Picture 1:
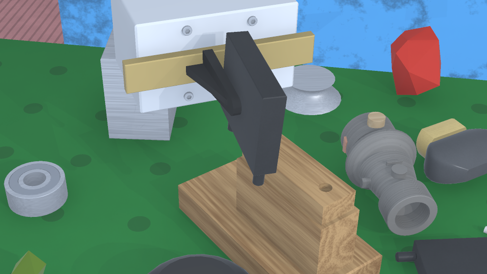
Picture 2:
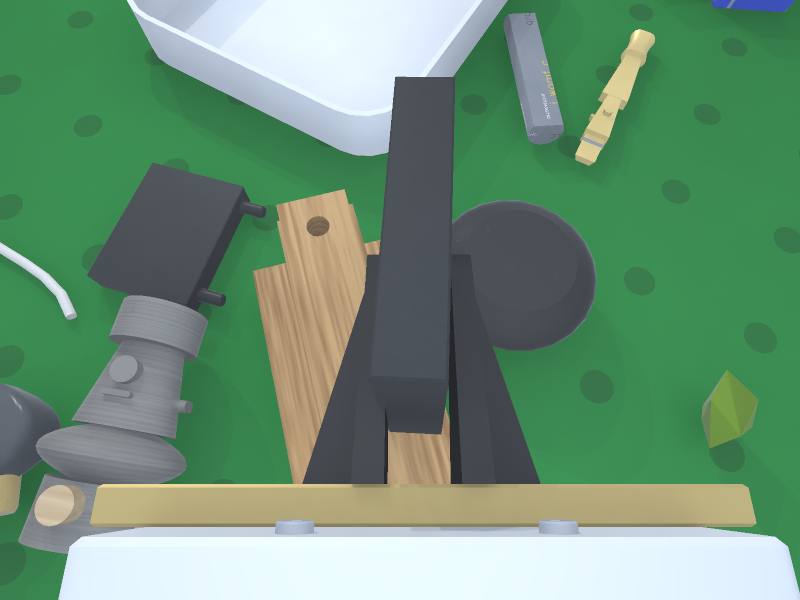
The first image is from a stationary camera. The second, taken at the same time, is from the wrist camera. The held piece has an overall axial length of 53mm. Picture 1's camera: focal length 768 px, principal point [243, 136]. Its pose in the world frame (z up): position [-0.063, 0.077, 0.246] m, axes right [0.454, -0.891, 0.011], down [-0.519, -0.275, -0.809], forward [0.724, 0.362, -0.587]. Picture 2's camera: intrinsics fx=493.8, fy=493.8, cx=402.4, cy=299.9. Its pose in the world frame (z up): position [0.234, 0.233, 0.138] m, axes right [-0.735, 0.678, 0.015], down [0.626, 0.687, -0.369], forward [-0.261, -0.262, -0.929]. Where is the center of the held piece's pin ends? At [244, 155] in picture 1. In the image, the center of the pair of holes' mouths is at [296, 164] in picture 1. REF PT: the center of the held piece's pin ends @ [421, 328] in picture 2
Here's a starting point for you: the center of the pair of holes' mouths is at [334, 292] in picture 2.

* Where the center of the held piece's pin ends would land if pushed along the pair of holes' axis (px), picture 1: [244, 161]
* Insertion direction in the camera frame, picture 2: [-0.02, 0.37, 0.93]
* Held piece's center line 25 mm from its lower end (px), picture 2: [420, 284]
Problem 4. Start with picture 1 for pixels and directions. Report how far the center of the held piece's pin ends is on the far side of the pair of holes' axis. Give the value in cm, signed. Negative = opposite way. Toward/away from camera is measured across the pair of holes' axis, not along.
0.11
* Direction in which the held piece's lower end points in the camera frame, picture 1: [-0.09, 0.79, 0.60]
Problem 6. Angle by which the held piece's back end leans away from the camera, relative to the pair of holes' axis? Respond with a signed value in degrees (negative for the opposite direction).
-1.0
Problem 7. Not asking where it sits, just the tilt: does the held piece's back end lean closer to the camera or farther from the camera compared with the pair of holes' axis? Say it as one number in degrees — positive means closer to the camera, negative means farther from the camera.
1.0
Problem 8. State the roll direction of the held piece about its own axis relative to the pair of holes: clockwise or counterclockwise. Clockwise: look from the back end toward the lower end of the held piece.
Clockwise
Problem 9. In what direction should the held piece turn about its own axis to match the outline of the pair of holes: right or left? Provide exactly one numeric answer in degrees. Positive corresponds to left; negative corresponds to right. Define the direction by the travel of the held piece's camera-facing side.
-19.3
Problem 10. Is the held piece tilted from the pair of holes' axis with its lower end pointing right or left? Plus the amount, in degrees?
4.3 deg left
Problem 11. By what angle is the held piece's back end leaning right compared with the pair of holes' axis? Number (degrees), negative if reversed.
4.3
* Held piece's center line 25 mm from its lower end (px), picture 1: [249, 113]
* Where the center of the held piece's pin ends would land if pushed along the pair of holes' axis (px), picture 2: [421, 332]
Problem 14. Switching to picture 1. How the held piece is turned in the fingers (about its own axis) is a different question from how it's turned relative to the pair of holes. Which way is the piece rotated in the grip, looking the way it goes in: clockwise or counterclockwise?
clockwise
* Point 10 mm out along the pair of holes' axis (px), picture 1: [297, 148]
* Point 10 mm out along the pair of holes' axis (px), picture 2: [330, 277]
